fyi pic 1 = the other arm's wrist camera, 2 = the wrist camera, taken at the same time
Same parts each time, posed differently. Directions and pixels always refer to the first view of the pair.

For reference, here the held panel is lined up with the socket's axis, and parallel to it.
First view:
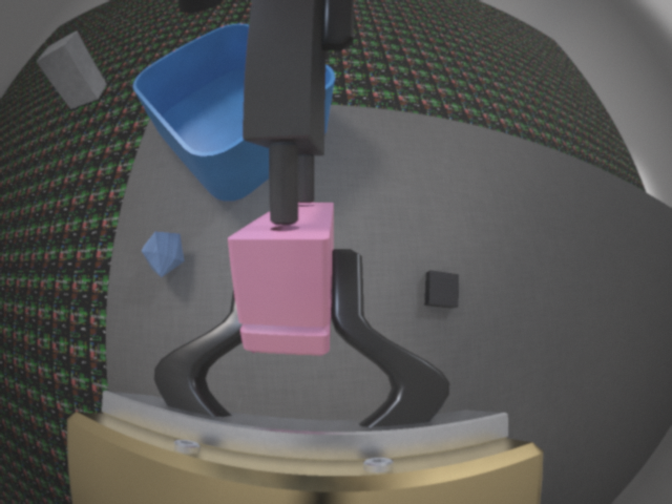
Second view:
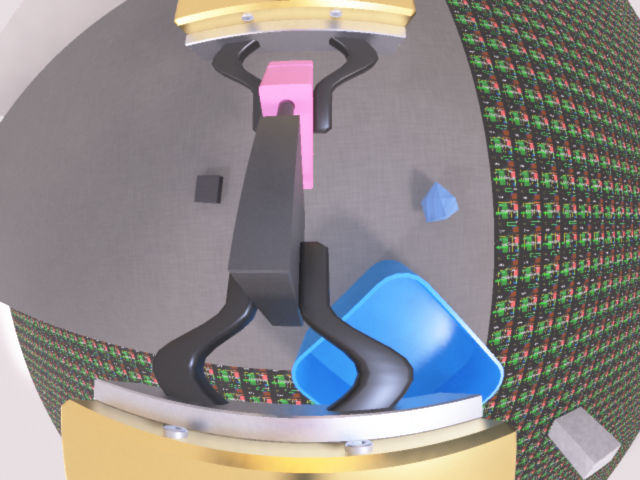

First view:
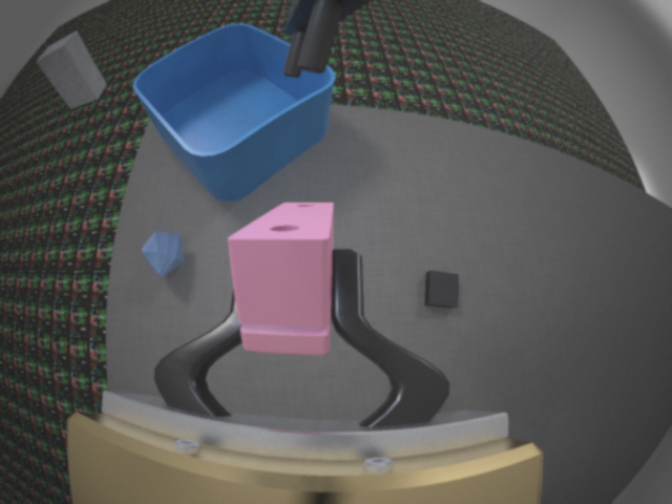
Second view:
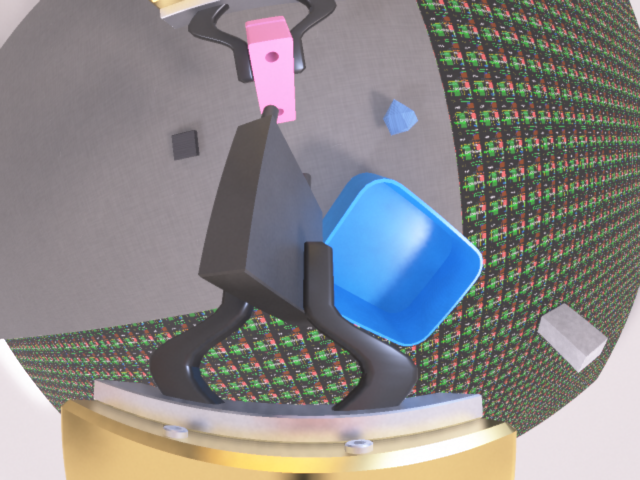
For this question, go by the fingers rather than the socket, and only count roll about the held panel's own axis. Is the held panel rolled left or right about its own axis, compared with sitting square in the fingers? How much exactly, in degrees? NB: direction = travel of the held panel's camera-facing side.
Right, 17°

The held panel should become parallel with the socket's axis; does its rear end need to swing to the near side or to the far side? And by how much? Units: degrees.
Far side, 17°

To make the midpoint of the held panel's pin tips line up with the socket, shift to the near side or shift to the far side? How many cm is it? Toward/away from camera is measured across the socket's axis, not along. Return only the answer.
0.00 cm

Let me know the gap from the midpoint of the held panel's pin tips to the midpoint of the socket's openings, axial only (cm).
3.58 cm

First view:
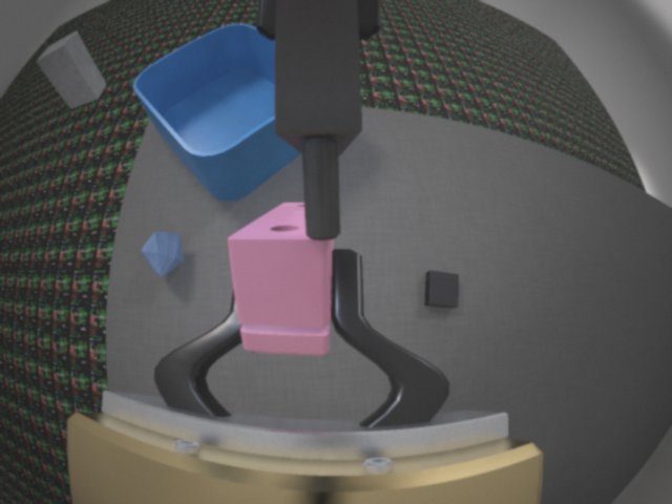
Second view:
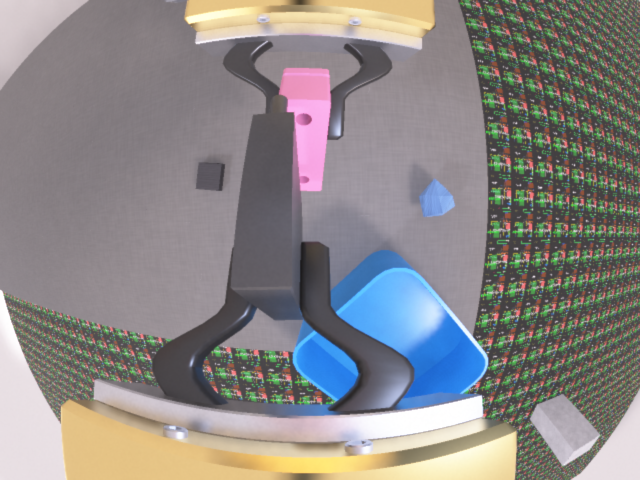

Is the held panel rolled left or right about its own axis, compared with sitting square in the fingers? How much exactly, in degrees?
0°

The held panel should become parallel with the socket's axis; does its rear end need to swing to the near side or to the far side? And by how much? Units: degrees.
0°

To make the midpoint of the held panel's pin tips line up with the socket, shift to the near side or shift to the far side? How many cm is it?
Far side, 0.92 cm

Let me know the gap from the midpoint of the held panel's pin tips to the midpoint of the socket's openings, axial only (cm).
0.03 cm
